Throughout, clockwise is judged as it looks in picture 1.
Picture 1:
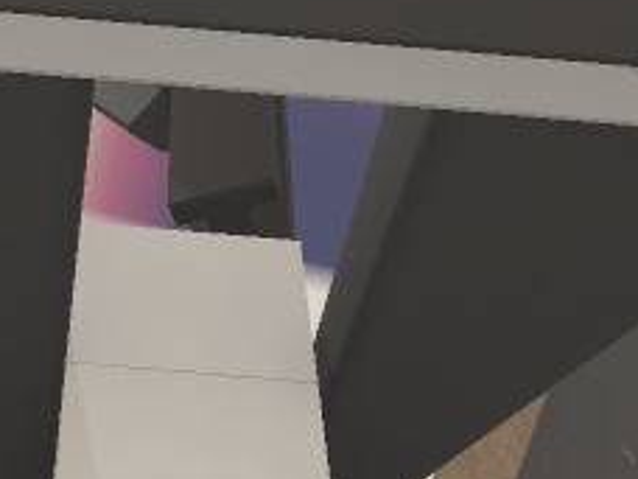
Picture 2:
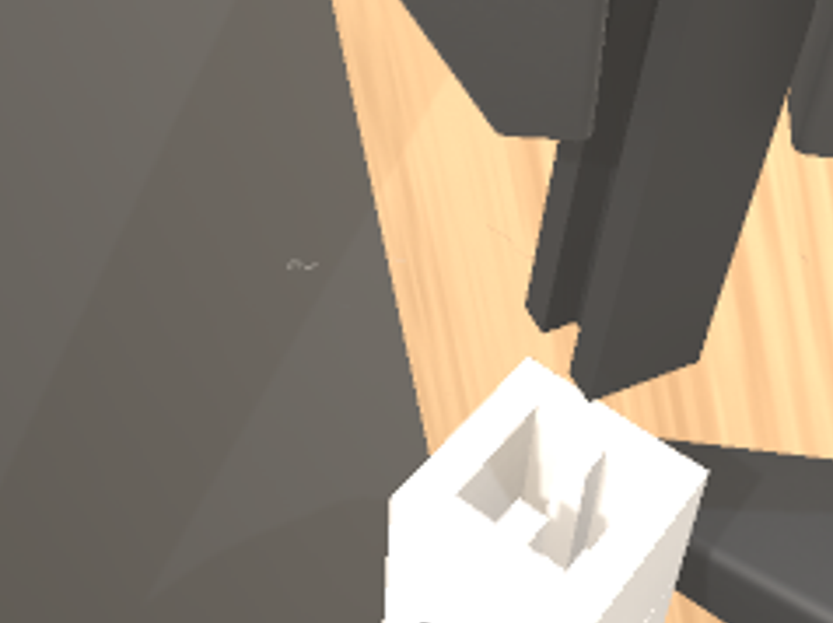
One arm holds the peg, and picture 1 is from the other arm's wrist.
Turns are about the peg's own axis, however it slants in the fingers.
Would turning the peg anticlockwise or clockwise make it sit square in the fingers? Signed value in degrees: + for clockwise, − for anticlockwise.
-31
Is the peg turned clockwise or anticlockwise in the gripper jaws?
Clockwise
